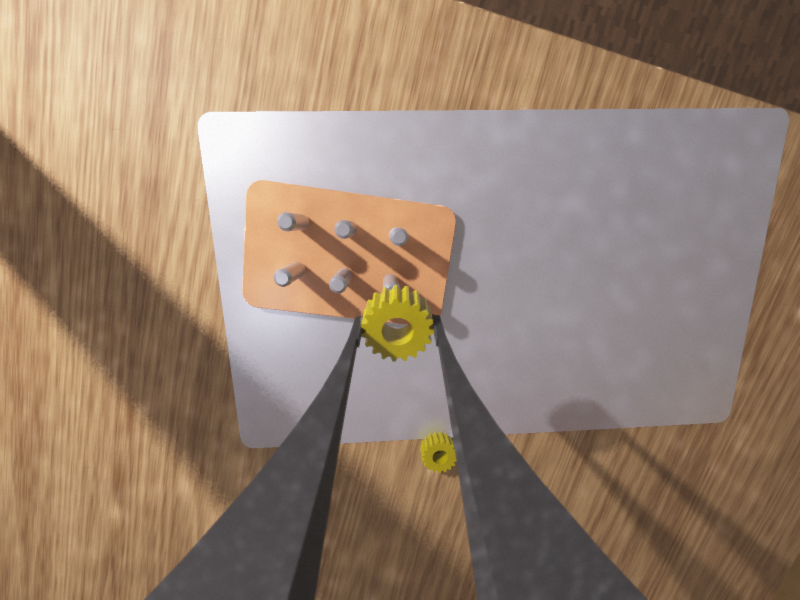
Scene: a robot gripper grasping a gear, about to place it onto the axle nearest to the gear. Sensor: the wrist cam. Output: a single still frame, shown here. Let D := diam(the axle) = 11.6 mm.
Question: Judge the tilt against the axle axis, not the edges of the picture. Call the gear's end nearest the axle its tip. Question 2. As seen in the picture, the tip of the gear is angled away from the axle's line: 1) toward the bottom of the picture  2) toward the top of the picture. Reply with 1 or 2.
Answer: 2
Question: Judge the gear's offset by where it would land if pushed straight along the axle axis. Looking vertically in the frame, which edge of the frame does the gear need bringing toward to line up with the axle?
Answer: The bottom edge
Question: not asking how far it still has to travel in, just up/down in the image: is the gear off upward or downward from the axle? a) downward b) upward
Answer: b
